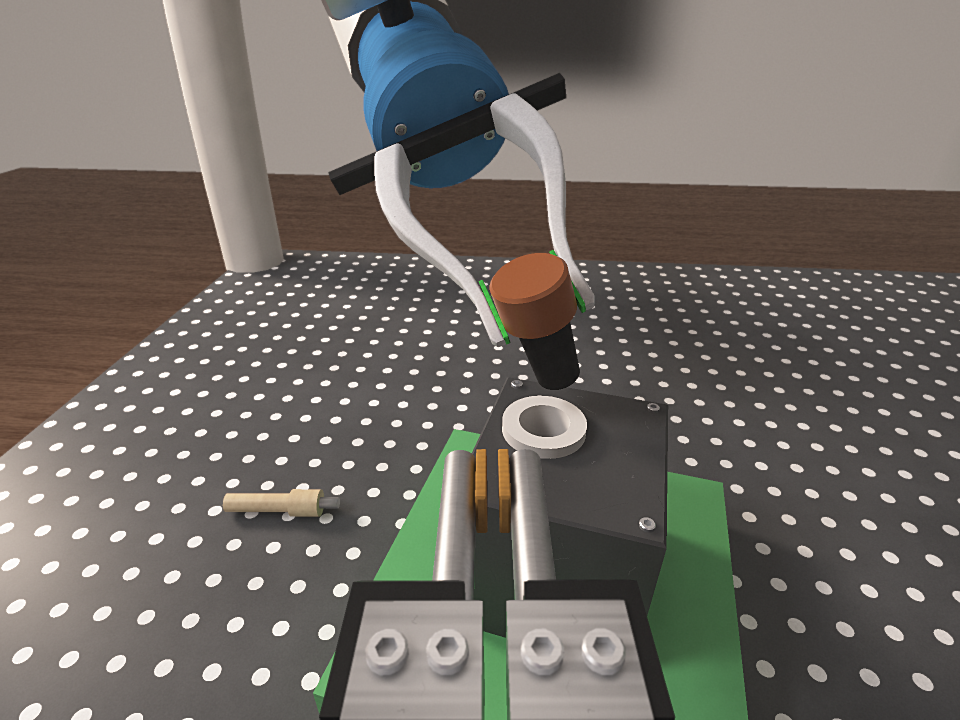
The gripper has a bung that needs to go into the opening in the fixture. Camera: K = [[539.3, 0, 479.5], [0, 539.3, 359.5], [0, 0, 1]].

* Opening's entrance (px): x=544, y=420
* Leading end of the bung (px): x=558, y=373
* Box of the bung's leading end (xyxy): [537, 358, 579, 390]
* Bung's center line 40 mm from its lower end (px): x=529, y=281
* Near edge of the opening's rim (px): x=542, y=436
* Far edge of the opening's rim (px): x=546, y=405
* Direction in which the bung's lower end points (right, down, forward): [0.31, 0.70, 0.64]
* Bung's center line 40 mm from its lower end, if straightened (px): x=569, y=264

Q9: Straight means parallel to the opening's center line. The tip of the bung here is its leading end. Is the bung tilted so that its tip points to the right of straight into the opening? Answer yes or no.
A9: yes

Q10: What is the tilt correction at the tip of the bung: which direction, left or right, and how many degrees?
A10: Left, 16°

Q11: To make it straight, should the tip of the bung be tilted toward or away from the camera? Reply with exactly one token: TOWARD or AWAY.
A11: TOWARD

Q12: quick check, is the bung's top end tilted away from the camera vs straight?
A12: no

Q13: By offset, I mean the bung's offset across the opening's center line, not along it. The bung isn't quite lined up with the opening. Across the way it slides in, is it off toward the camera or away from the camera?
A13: away

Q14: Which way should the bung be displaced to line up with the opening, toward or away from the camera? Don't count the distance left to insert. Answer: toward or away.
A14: toward
